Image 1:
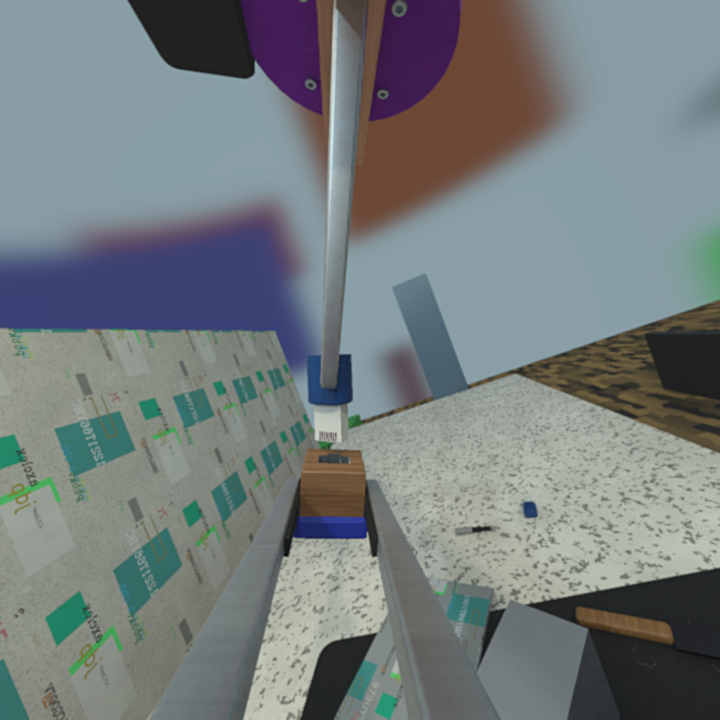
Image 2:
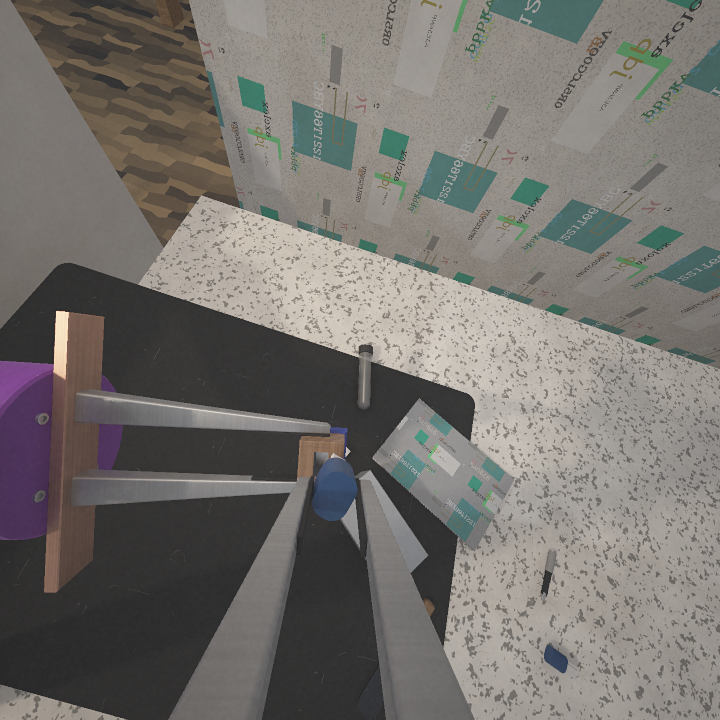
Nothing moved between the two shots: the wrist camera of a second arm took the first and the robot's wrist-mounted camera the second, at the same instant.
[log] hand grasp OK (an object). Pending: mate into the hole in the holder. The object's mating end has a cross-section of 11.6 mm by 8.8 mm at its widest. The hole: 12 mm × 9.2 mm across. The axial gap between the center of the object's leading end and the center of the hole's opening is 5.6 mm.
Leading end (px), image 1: (332, 439)
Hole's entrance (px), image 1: (334, 459)
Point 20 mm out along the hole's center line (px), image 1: (337, 407)
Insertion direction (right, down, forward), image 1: [-0.06, 1.00, 0.07]
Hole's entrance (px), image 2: (320, 464)
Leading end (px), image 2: (332, 467)
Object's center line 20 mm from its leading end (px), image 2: (333, 482)
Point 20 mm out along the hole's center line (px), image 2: (317, 482)
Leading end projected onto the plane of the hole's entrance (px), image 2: (333, 462)
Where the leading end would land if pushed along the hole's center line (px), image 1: (331, 453)
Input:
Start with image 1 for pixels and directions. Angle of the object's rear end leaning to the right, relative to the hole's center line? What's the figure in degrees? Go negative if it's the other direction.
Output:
-5.1
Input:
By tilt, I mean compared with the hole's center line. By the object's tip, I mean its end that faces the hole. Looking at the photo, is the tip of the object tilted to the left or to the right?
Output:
To the right.
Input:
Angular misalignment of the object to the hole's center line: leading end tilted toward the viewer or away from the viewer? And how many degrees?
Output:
2.7 degrees toward
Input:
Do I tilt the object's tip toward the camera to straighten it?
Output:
No.
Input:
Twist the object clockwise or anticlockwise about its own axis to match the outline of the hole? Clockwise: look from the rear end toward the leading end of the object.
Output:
Anticlockwise
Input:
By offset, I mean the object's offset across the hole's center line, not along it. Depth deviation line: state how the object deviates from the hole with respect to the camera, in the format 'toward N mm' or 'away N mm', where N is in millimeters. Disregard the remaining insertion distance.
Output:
away 6 mm
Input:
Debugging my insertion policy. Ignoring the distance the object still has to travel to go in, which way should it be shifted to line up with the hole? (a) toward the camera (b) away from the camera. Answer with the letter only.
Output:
a
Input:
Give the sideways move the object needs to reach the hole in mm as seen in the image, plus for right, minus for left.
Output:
+1 mm
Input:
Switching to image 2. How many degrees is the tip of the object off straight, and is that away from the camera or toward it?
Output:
5.2°, away from the camera
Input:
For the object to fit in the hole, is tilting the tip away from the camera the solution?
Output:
No
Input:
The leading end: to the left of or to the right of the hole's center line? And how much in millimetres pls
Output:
6 mm right
